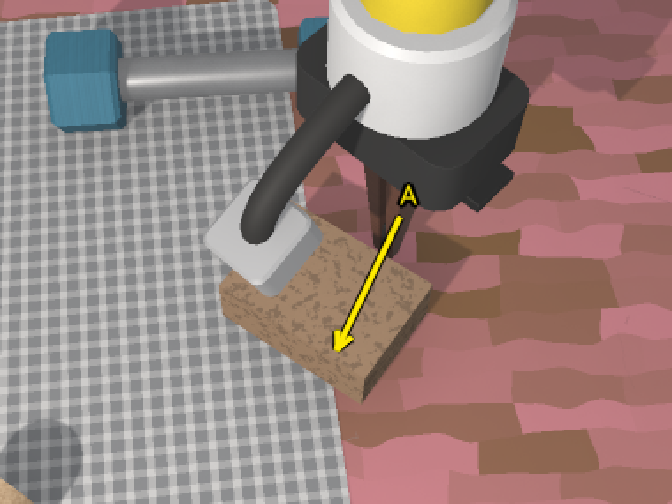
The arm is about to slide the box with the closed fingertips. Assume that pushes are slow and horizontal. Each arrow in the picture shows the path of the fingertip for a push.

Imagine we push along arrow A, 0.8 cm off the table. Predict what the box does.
It slides, and turns clockwise by about 40° (seen from above).
